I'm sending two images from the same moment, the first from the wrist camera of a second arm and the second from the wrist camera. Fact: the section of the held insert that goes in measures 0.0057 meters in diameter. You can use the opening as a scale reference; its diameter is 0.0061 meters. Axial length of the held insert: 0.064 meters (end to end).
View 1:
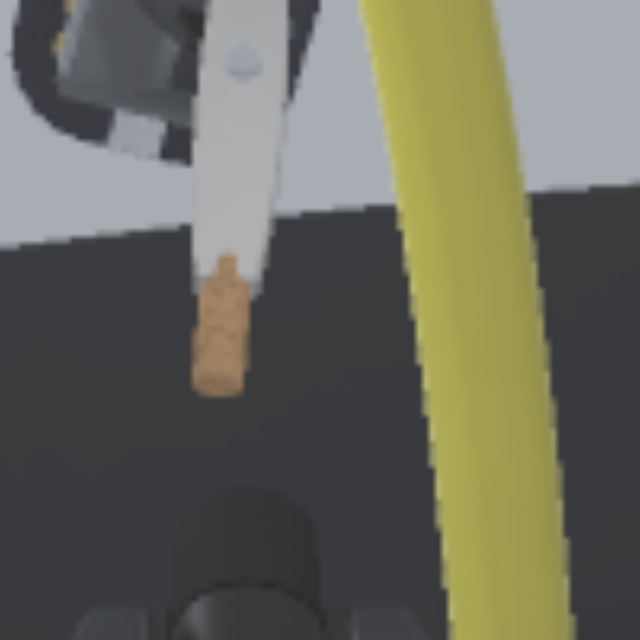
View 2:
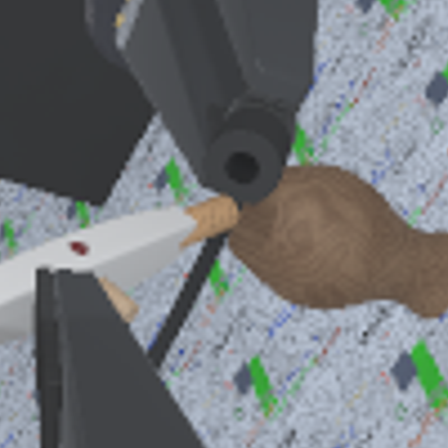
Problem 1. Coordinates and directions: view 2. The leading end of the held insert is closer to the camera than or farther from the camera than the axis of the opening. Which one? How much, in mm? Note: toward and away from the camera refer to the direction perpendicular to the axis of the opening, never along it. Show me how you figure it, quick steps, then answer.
View 2: tip at (225, 211), opening at (242, 168)
View 1: tip at (217, 386), opening at (245, 537)
Let g be the gap along the axis, d the offset away from view 2's camera, and s the offset to the right in view 2
s ≈ 0.4 mm
In view 2 it looks 7.6 mm out along the axis: 0.4 g + 0.91 d = 7.6
In view 1 it looks 16.8 mm out along the axis: 0.68 g - 0.01 d - 0.73 s = 16.8
Solving: g = 25.1 mm, d = -2.7 mm
Answer: Closer, 2.7 mm
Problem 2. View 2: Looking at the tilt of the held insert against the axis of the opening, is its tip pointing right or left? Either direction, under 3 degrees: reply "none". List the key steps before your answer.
Tip at (225, 211)
50 mm back along its center line: (12, 299)
If it were straight, that would be at (154, 362)
The difference has a component of 158.0 px left
At about 7.44 px/mm, that's 158.0 / 7.44 = 21.2 mm
Its tail end leans asin(21.2 / 50) = 25° that way, so its tip points right
Answer: Right
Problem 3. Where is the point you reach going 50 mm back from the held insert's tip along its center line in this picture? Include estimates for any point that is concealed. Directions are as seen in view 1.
(248, 25)
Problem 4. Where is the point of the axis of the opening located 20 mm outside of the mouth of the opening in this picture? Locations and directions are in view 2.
(221, 212)
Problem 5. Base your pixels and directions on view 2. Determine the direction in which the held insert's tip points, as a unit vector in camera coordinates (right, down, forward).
[0.71, -0.32, 0.62]
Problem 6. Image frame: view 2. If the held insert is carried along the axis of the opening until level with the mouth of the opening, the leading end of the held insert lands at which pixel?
(250, 156)
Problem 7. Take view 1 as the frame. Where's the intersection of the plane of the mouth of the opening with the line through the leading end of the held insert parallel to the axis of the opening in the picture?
(217, 541)
